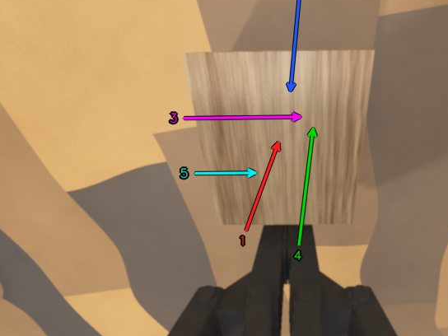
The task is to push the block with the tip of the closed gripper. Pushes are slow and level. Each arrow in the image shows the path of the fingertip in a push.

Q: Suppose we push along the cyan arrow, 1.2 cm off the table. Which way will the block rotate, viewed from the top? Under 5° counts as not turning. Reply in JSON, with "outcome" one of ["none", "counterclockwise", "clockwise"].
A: {"outcome": "counterclockwise"}
